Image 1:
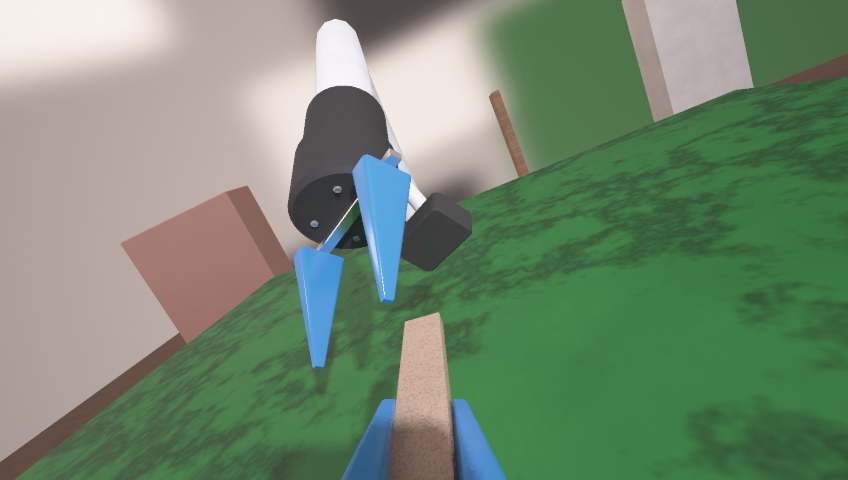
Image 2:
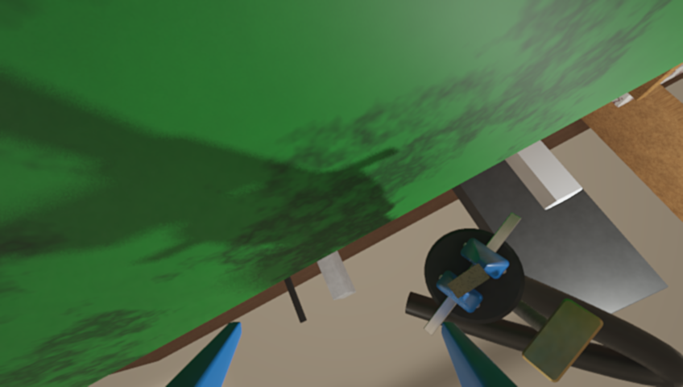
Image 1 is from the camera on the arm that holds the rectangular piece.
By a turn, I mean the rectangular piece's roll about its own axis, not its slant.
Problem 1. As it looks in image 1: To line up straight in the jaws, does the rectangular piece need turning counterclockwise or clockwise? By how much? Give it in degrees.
Clockwise, 17 deg

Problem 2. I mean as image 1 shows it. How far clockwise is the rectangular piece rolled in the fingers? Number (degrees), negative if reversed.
-17

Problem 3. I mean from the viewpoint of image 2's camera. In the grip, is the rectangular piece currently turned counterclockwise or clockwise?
Clockwise

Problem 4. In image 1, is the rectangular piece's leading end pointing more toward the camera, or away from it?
Away
